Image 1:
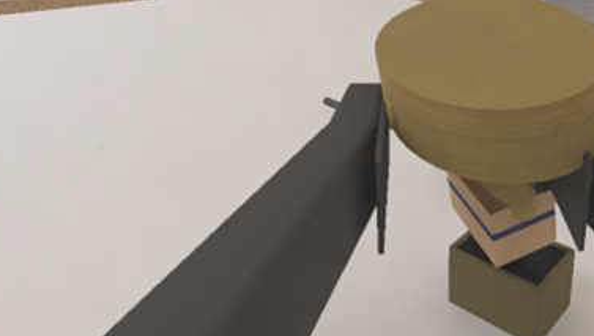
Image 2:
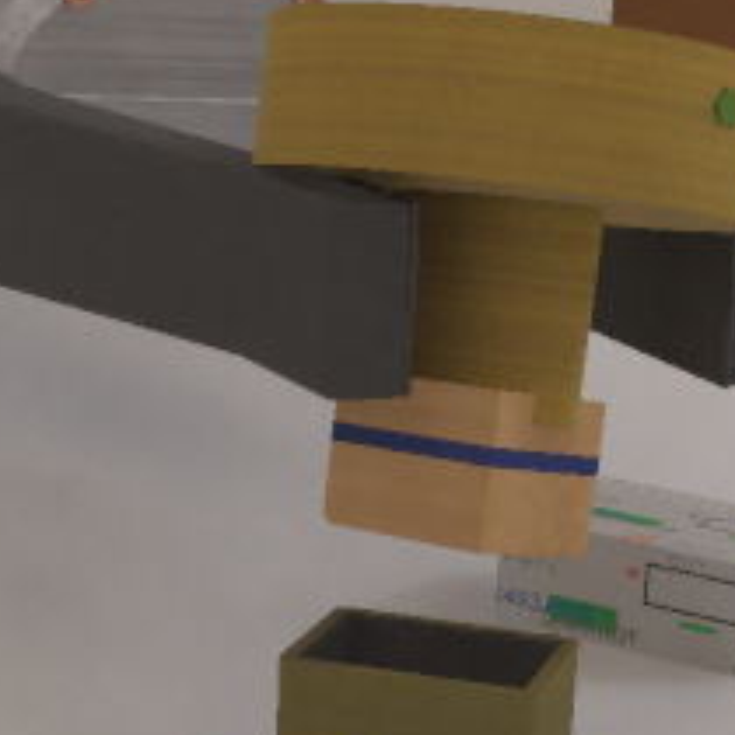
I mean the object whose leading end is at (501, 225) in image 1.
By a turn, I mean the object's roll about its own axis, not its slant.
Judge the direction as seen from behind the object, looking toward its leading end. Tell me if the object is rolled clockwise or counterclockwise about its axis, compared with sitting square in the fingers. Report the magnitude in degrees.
counterclockwise, 22°
